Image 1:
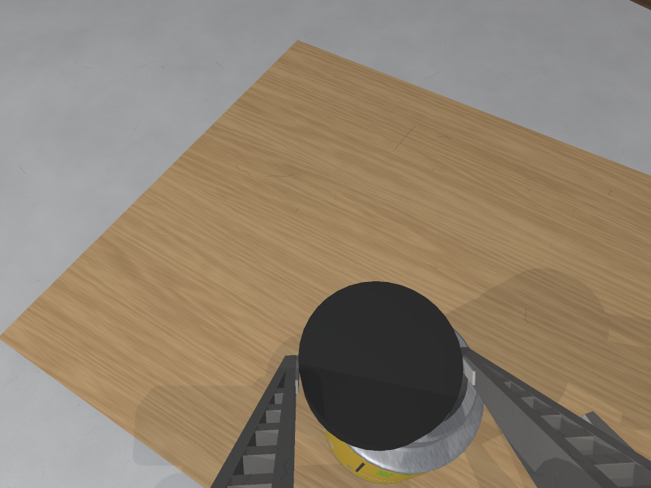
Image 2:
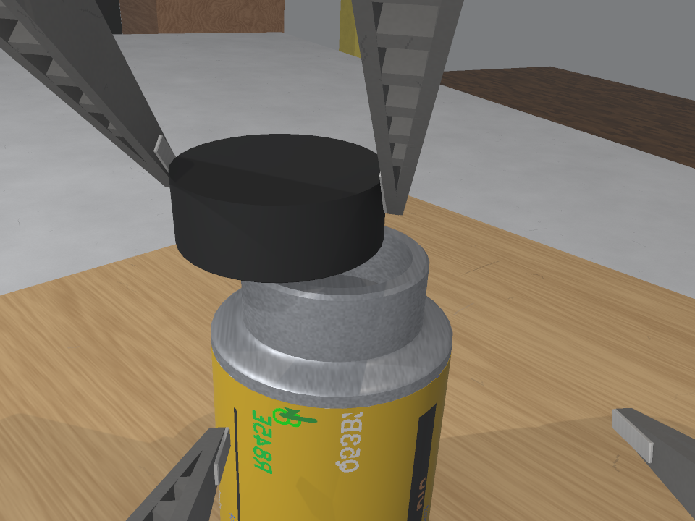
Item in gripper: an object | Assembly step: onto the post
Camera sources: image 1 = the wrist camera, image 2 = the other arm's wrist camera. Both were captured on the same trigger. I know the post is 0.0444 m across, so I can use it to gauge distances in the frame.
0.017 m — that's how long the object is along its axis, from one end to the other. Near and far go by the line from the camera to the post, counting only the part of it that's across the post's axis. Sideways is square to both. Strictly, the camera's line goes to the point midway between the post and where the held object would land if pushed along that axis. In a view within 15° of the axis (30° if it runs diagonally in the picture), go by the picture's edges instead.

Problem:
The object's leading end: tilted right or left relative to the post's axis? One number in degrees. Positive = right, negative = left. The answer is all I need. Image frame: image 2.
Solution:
1
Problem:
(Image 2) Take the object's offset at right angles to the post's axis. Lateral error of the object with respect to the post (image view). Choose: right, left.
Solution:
Left
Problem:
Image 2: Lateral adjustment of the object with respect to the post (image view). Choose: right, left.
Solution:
Right
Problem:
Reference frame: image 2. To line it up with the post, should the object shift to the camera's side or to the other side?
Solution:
the camera's side
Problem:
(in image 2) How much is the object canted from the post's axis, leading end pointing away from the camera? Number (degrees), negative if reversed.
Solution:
1
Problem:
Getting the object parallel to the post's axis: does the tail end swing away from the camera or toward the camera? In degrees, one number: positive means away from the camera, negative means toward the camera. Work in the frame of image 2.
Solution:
1
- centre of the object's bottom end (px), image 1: [374, 370]
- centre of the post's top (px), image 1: [413, 370]
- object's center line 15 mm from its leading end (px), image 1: [379, 358]
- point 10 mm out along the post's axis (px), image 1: [419, 361]
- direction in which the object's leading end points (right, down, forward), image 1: [0.00, 0.49, 0.87]
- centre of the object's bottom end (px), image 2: [281, 233]
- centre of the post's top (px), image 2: [335, 251]
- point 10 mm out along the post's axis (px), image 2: [337, 212]
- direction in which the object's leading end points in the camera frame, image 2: [-0.03, 0.89, 0.46]
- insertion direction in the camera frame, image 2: [-0.05, 0.90, 0.43]
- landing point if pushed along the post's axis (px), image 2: [281, 244]
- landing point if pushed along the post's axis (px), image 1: [373, 372]
